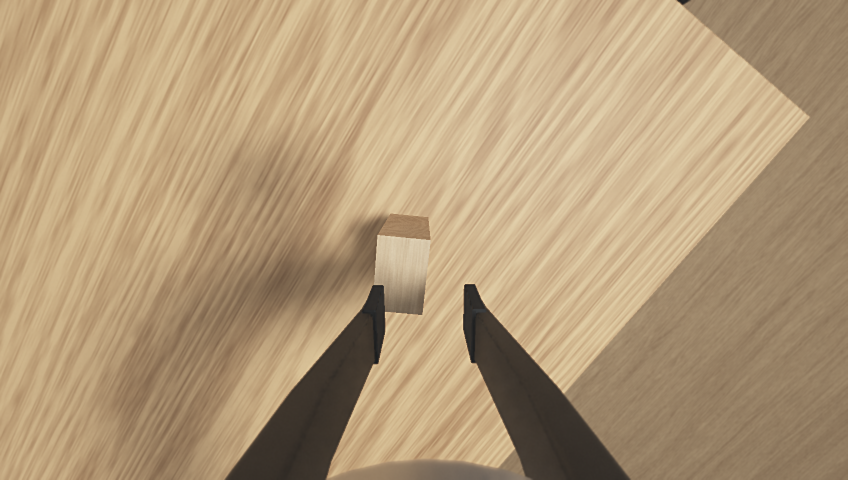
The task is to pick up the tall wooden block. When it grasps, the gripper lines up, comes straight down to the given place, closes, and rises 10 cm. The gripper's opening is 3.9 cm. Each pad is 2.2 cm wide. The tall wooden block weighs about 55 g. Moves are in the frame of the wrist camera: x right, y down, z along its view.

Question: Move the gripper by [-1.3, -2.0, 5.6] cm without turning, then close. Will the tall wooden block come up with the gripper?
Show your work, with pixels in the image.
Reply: Open fingertips: [375, 260] and [433, 260]
Their height above the table: 3.3 cm
Way in: clear.
The fingers overlap it by 4.0 cm from their tips.
Width at the pads: 3.0 cm
Once gripped, the pads press on it head-on.
Weight: about 55 g
Center of mass: [404, 257], 0.3 cm horizontally from the middle of where it's gripped
The pads can hold that.
Answer: Yes
